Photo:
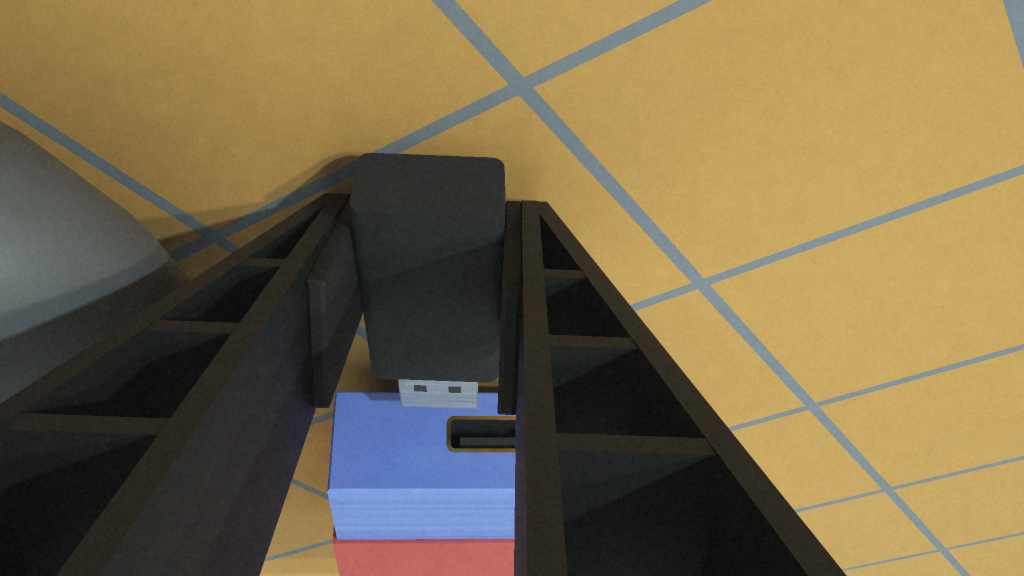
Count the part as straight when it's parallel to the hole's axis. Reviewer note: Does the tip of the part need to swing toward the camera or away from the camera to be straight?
The tip needs to swing 3.9° away from the camera.

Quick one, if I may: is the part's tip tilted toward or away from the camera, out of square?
Toward

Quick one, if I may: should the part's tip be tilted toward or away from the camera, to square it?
Away

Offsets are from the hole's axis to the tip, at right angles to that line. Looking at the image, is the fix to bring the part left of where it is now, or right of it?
The fix is to bring it right.

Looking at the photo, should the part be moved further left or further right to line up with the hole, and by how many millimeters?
Further right, 8.5 mm

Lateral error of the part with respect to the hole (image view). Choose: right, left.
Left

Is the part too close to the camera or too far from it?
Too far

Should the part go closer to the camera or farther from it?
Closer

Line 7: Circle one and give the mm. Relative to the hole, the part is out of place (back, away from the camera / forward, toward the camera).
Back, away from the camera, 2.3 mm

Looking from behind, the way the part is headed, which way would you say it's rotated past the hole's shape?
Clockwise.

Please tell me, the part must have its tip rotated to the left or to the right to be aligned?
To the left.
